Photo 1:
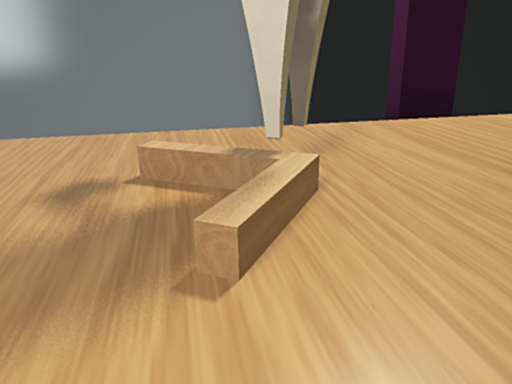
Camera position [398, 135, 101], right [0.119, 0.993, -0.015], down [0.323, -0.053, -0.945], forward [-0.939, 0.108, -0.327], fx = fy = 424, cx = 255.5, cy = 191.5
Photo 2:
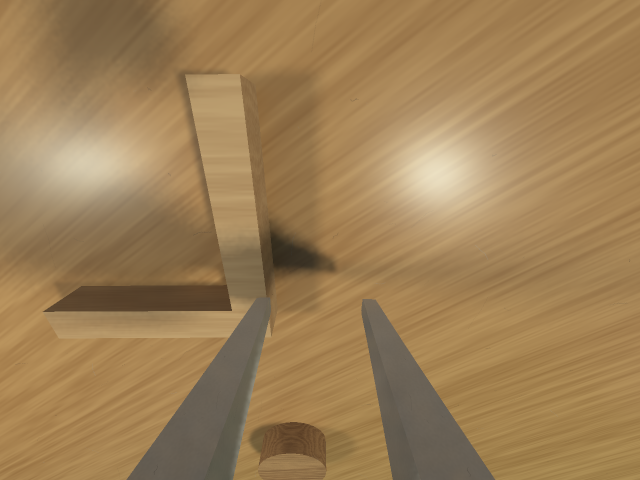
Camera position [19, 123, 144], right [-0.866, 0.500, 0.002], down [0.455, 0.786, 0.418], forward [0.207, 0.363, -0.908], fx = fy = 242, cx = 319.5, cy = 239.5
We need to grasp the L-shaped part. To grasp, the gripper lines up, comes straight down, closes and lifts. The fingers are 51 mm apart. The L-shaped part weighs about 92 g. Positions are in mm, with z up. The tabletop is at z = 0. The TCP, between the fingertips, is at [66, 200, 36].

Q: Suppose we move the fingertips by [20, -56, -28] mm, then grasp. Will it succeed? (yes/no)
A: yes

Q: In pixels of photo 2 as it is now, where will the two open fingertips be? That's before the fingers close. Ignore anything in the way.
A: [198, 221] and [283, 222]

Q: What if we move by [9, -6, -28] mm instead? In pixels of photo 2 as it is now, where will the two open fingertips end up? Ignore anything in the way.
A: [261, 274] and [338, 276]

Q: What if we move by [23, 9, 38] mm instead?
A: [224, 394] and [338, 396]

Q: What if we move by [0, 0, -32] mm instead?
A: [279, 273] and [354, 274]

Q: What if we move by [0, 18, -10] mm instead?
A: [290, 313] and [372, 314]

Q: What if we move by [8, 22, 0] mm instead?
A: [280, 334] and [365, 335]
